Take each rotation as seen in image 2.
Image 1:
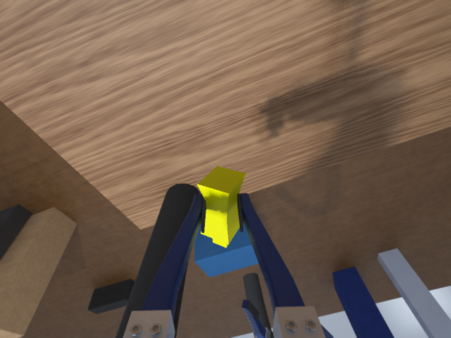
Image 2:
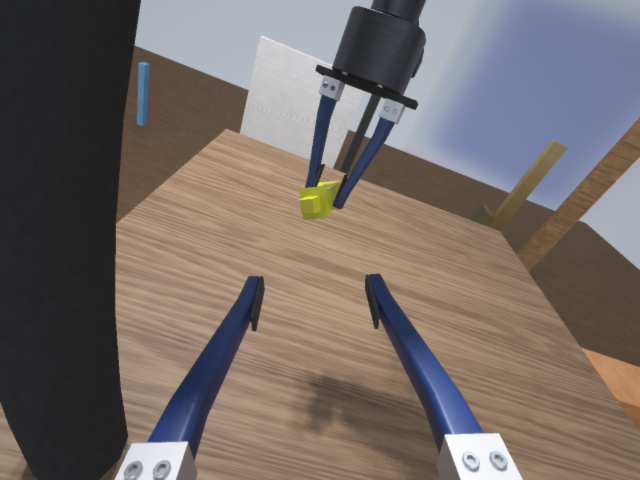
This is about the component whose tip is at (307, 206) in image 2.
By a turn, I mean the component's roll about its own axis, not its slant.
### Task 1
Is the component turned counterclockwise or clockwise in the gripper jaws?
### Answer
Counterclockwise

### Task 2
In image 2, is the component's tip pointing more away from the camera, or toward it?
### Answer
Toward
